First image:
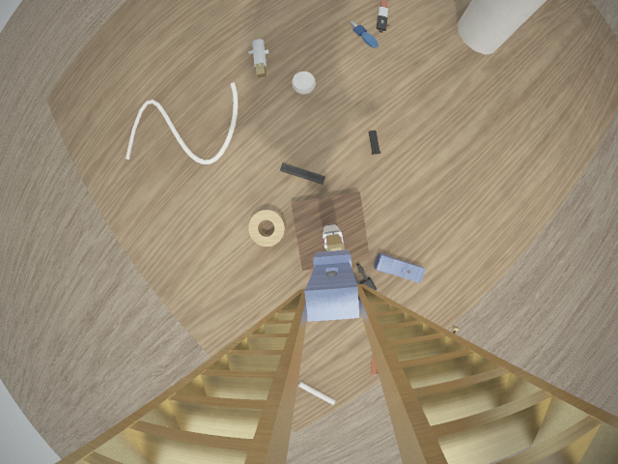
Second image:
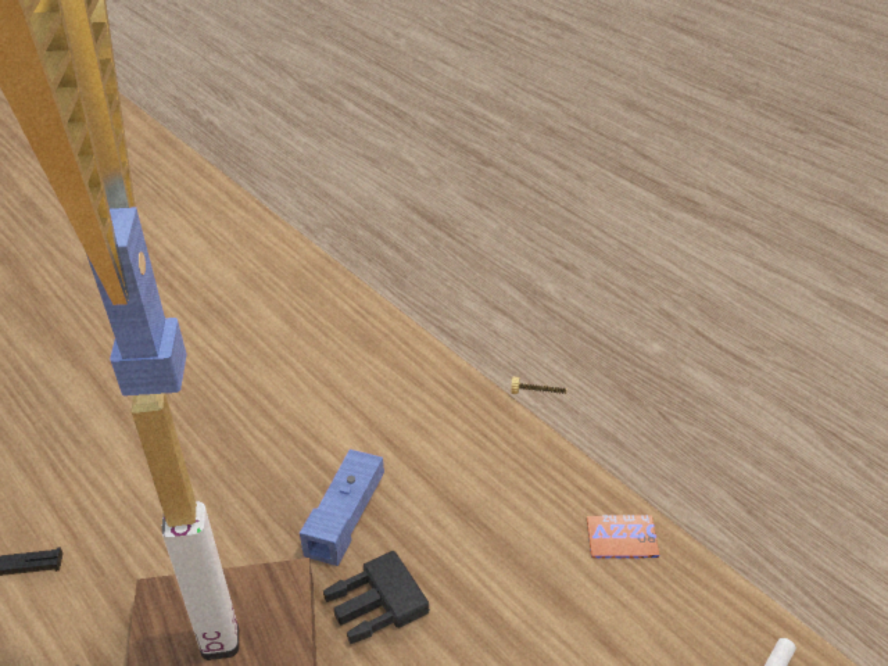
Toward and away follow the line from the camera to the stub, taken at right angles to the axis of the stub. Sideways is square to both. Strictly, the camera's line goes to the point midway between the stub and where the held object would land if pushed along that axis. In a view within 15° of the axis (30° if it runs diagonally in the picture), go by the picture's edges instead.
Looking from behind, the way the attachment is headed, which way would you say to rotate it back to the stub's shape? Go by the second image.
Counterclockwise.

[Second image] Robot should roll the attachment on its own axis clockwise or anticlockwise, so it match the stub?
anticlockwise

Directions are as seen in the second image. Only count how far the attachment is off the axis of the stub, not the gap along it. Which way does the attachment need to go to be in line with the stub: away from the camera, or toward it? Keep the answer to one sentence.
It needs to go away from the camera.

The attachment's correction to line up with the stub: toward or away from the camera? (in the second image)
Away

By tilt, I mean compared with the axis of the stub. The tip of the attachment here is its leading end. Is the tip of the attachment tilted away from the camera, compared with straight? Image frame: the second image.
Yes

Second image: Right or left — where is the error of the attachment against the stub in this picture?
Right
